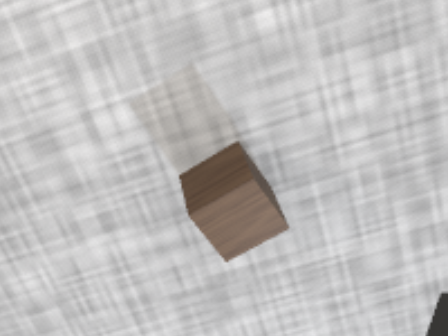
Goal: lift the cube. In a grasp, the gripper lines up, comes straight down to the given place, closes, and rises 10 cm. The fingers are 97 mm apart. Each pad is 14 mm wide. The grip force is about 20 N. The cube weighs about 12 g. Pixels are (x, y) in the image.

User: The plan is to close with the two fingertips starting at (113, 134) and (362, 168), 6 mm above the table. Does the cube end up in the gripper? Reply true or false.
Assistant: false
